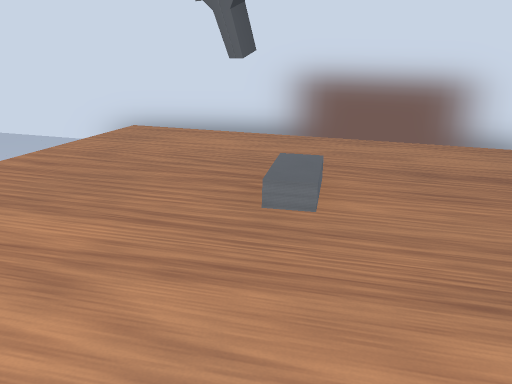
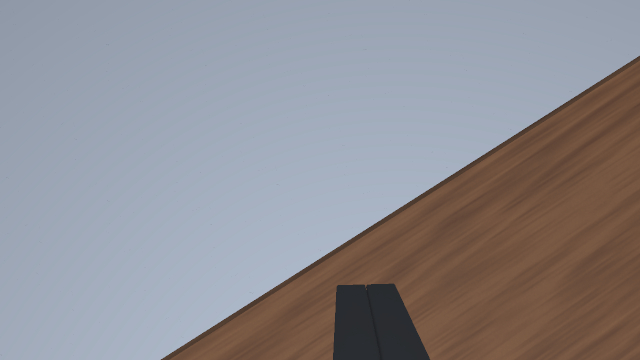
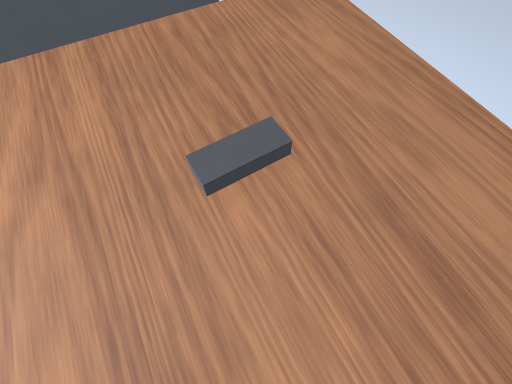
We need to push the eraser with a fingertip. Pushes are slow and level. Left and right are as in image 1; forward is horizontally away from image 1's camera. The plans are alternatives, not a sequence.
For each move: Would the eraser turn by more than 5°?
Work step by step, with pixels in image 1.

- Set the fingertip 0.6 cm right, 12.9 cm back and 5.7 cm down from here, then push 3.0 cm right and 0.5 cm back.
Center of mass: (295, 178)
Path: (246, 160) to (301, 164)
Looking along the push, its line passes 2.8 cm left of the center of mass.
Pushing on the left turns it clockwise.
Answer: Yes.

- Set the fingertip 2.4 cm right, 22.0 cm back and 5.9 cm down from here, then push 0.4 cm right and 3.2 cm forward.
Center of mass: (295, 178)
Path: (288, 221) to (293, 196)
The line of the push goes through the center of mass.
That leaves almost no lever to turn it.
Answer: No.

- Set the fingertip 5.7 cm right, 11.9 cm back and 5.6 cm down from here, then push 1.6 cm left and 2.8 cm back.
Center of mass: (295, 178)
Path: (335, 157) to (311, 167)
The line of the push goes through the center of mass.
That leaves almost no lever to turn it.
Answer: No.

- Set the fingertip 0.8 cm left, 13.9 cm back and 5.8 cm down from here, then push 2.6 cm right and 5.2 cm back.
Center of mass: (295, 178)
Path: (218, 166) to (271, 194)
Looking along the push, its line passes 2.5 cm right of the center of mass.
Pushing on the right turns it counterclockwise.
Answer: Yes.

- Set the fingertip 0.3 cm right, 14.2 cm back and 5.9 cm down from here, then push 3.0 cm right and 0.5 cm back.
Center of mass: (295, 178)
Path: (239, 169) to (297, 173)
Looking along the push, its line passes 1.5 cm left of the center of mass.
Pushing on the left turns it clockwise.
Answer: Yes.

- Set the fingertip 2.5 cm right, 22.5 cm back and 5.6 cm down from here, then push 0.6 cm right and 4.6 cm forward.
Center of mass: (295, 178)
Path: (293, 216) to (299, 183)
Looking along the push, its line passes 0.2 cm right of the center of mass.
That leaves almost no lever to turn it.
Answer: No.
